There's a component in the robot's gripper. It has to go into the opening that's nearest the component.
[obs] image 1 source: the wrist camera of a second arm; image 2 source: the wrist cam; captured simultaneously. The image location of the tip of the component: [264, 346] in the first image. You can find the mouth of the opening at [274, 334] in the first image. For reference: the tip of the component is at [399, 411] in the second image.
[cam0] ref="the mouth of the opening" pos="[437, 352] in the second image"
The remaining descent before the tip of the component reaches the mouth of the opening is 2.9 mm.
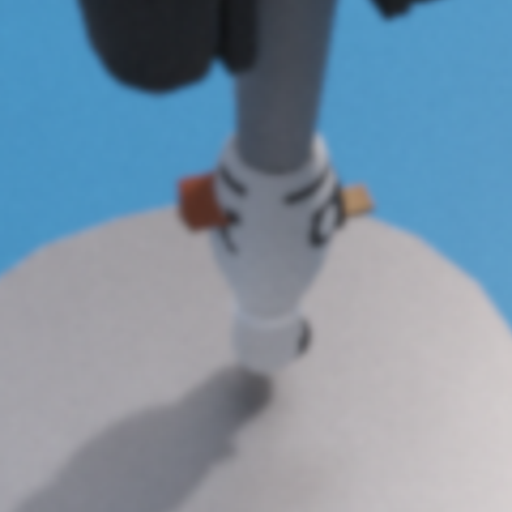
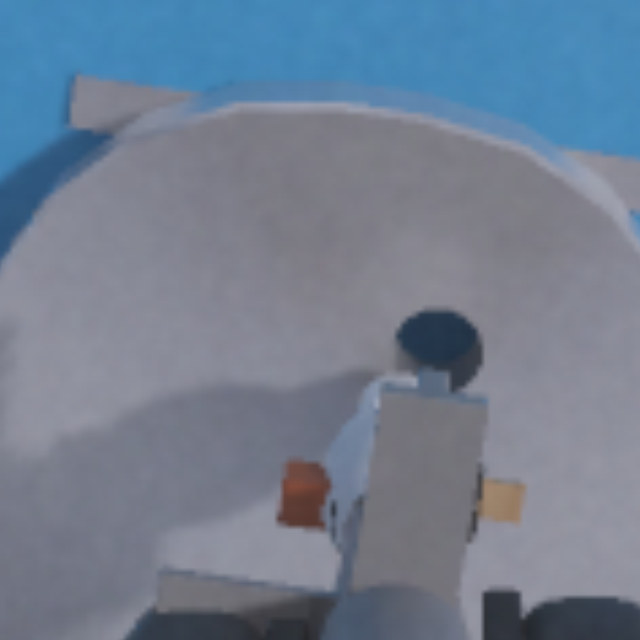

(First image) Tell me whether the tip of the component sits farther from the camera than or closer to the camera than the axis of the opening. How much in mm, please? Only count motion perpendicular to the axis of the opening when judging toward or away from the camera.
Closer, 3.2 mm
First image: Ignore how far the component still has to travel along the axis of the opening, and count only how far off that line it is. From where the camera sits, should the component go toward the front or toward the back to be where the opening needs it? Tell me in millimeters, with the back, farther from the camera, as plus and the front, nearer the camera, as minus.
+3.2 mm
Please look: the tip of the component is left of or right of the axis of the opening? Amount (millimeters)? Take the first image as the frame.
Left, 0.6 mm
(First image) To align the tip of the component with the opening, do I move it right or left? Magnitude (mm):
Right, 0.6 mm
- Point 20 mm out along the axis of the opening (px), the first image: [285, 133]
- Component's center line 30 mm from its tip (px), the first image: [282, 13]
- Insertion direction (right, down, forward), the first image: [-0.04, 0.53, 0.85]
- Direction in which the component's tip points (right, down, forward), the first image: [-0.04, 0.53, 0.85]
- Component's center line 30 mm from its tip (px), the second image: [395, 608]
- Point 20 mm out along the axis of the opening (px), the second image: [438, 464]
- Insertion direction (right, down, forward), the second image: [0.00, -0.16, 0.99]
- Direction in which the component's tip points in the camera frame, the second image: [0.00, -0.16, 0.99]
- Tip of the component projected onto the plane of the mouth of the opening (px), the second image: [399, 396]
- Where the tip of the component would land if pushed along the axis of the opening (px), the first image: [263, 372]
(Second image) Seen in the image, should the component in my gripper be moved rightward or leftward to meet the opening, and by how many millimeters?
Rightward, 2.1 mm
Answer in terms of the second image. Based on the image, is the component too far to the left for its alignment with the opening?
Yes
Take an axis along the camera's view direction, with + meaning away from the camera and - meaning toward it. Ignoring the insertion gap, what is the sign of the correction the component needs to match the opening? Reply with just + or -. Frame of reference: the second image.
-
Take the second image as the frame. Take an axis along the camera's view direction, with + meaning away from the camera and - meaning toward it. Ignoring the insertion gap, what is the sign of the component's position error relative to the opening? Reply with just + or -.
+
